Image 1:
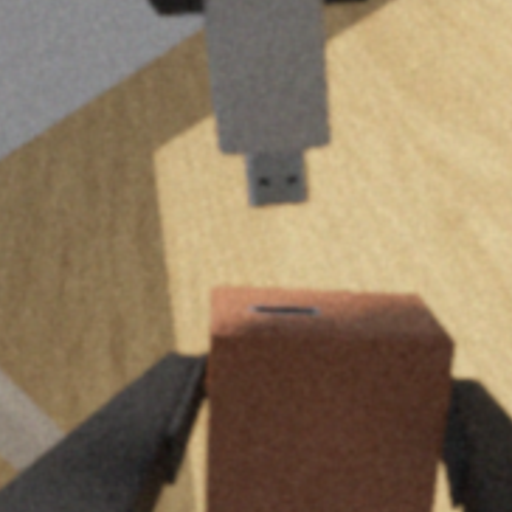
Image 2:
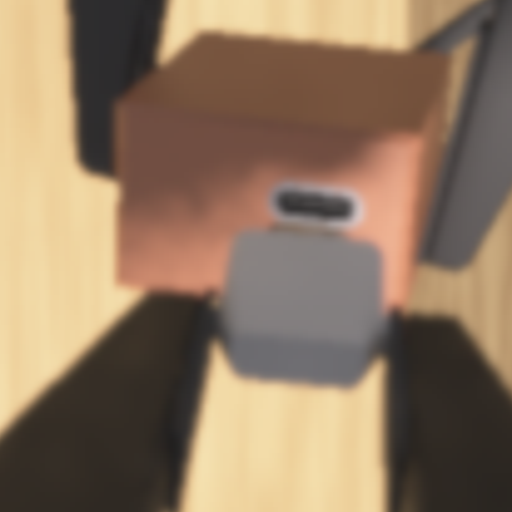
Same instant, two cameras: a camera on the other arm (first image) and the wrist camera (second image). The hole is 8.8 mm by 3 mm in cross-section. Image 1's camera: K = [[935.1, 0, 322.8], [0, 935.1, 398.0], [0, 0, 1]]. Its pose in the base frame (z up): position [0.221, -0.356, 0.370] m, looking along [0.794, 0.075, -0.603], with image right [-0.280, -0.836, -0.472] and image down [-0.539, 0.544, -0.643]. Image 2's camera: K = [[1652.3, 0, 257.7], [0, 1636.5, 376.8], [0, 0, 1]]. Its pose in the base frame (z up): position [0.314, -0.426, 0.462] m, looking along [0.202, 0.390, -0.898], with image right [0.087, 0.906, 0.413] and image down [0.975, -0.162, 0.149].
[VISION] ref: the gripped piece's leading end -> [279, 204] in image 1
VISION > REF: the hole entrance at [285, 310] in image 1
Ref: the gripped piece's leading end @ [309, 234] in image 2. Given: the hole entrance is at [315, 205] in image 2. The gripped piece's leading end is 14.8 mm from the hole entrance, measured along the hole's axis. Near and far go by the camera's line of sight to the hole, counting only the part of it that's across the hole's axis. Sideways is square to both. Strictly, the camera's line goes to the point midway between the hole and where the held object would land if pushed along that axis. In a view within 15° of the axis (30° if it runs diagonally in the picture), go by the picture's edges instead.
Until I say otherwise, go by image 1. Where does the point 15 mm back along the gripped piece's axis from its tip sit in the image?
[269, 84]
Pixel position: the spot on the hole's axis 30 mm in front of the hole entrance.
[299, 83]
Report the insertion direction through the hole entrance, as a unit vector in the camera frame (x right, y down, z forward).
[-0.07, 0.93, 0.37]
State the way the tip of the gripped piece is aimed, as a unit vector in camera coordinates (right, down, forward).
[0.07, 0.93, 0.37]
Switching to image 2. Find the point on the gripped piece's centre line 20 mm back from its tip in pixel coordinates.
[302, 312]
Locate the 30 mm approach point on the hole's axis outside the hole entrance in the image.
[260, 304]
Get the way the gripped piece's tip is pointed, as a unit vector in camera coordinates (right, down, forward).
[0.06, -0.42, 0.91]
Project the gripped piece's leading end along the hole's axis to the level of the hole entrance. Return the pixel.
[333, 191]
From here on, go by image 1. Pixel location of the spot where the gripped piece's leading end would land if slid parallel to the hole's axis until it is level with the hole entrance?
[273, 313]
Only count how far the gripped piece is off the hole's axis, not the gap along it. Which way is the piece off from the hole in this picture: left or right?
left
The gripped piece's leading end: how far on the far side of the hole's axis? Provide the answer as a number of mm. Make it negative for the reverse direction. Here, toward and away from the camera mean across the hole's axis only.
-2.0
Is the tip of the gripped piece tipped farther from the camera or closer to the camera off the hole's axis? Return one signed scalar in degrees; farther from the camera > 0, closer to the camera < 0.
0
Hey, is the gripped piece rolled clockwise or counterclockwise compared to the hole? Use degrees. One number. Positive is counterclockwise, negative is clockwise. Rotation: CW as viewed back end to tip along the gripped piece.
-1
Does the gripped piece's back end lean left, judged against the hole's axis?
yes
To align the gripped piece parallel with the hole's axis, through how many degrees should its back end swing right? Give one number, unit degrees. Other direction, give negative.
8
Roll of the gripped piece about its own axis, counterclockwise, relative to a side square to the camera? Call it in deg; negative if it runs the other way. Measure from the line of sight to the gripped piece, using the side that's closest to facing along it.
2
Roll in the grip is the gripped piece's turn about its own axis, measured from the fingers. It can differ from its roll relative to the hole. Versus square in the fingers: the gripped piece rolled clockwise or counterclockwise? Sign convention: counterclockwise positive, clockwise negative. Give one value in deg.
0
